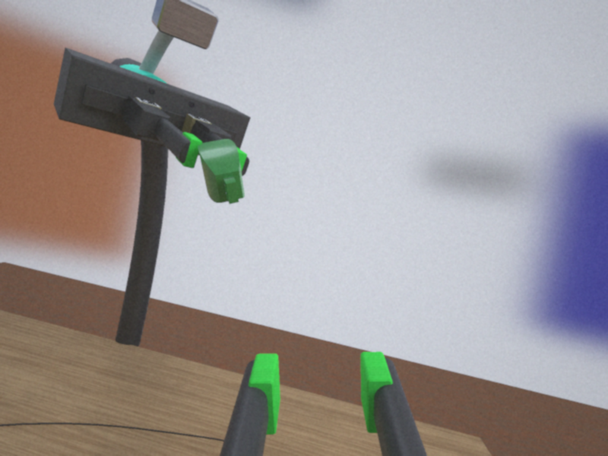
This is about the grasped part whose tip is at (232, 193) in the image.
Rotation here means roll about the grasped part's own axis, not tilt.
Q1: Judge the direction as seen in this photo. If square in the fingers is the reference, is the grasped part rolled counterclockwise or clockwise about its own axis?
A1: Counterclockwise

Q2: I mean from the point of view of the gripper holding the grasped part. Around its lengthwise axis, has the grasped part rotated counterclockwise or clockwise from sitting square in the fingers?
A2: Clockwise
